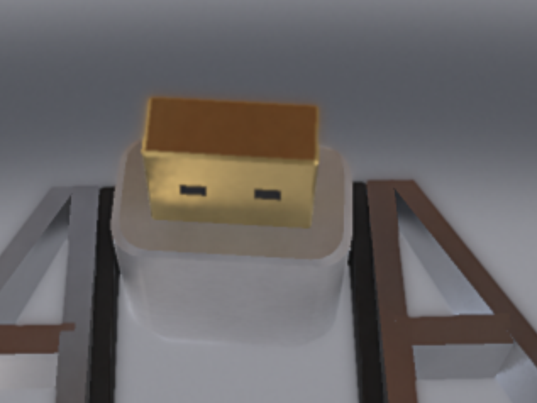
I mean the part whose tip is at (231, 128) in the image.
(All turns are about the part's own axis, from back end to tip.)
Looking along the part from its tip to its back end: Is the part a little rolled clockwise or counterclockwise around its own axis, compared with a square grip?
Clockwise
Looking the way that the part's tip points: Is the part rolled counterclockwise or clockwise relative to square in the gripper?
Counterclockwise
